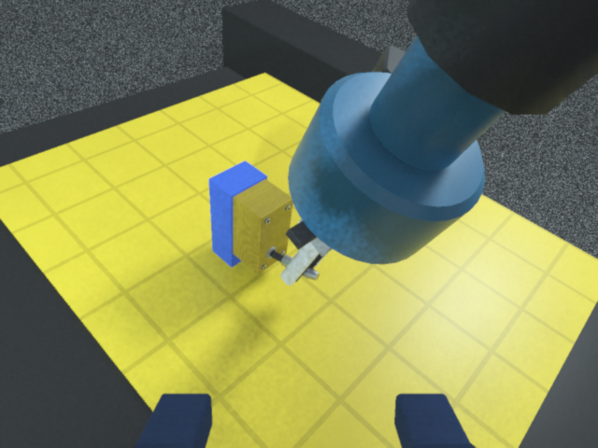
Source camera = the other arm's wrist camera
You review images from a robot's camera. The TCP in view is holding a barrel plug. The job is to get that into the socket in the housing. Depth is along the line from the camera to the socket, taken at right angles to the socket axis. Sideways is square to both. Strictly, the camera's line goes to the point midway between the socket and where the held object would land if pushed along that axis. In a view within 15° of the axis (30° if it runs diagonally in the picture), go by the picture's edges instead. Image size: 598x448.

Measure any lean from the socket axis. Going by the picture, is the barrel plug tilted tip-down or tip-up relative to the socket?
tip-down
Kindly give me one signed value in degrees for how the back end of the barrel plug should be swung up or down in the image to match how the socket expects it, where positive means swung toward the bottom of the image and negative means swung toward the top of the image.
+10°
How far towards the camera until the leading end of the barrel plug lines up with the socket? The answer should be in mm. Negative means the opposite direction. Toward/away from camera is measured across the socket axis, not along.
-0.6
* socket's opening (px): (272, 253)
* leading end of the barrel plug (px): (273, 254)
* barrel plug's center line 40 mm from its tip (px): (316, 276)
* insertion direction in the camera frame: [-0.73, -0.53, 0.43]
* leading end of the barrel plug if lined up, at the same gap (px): (273, 254)
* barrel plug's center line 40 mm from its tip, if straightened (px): (312, 285)
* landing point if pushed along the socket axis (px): (271, 253)
